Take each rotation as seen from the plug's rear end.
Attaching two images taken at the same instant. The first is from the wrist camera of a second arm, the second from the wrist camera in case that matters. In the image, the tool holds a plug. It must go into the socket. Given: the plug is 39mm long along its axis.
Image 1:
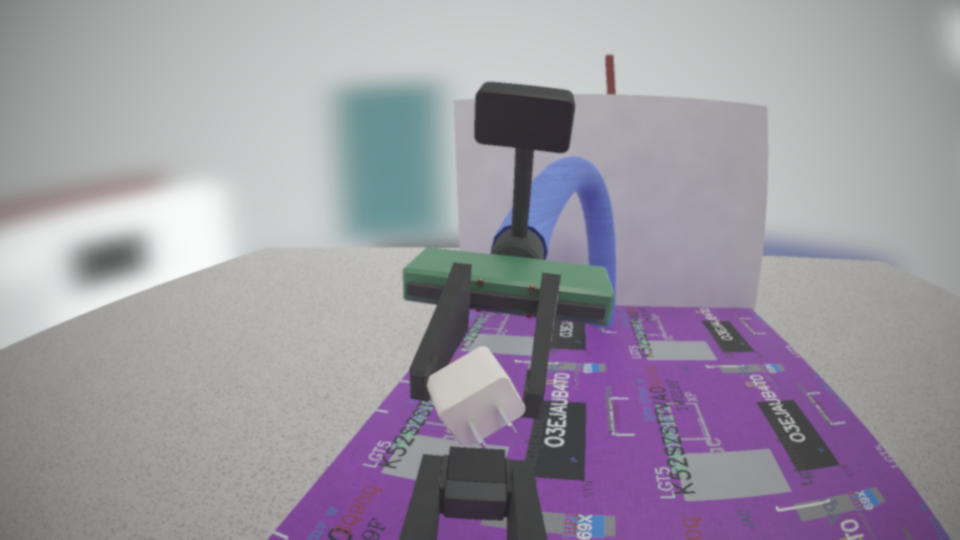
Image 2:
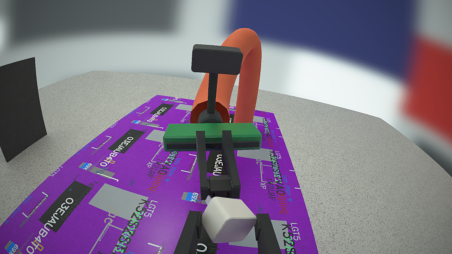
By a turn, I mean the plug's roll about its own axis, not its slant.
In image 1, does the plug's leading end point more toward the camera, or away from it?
Toward
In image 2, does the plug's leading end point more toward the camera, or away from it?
Away
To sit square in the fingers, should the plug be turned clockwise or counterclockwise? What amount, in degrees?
Counterclockwise, 29°
